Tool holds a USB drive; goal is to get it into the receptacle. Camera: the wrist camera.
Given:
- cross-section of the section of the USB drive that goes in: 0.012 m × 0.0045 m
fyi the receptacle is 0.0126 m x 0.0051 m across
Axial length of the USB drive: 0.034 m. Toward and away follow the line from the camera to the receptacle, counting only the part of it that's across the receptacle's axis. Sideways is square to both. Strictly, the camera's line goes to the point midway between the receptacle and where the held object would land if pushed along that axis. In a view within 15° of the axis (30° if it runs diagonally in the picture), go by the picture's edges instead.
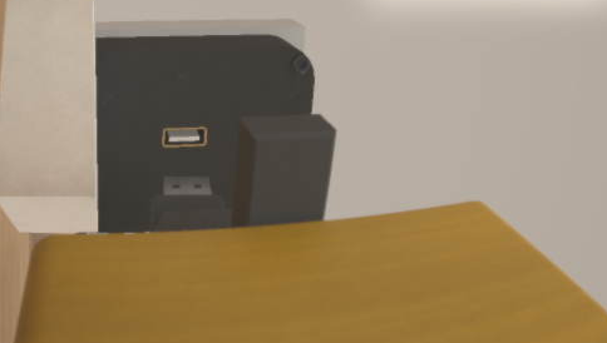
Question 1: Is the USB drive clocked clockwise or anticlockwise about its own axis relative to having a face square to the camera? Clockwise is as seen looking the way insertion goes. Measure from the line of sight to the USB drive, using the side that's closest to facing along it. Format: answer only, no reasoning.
clockwise
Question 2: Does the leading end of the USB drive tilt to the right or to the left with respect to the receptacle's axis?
right
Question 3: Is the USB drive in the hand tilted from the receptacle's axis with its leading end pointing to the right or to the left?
right
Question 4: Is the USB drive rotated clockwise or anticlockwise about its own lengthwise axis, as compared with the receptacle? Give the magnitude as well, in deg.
0°
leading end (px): [185, 184]
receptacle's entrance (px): [184, 137]
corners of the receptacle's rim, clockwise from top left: [164, 130], [204, 128], [204, 143], [164, 145]
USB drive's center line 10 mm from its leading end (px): [187, 202]
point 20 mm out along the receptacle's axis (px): [194, 164]
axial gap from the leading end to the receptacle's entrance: 31.6 mm
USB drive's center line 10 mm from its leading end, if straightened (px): [191, 202]
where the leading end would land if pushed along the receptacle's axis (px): [171, 138]
